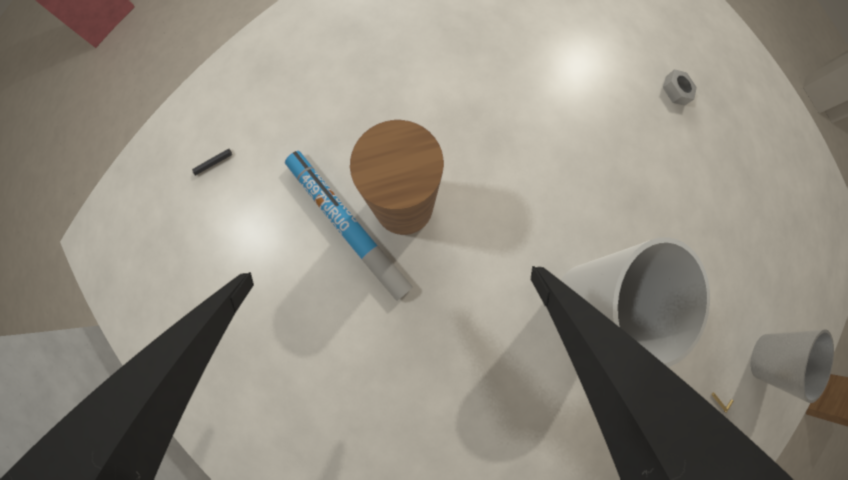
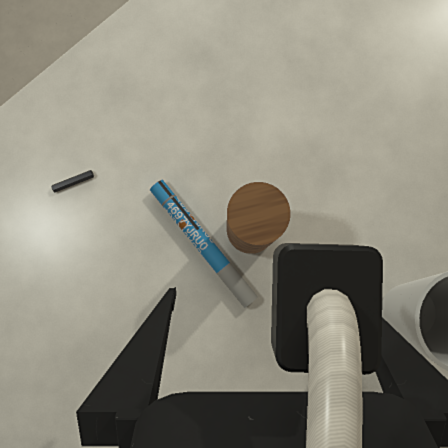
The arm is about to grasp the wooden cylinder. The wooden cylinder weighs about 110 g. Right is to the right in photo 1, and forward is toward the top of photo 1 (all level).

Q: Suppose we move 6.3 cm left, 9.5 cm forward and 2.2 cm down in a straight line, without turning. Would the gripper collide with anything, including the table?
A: No
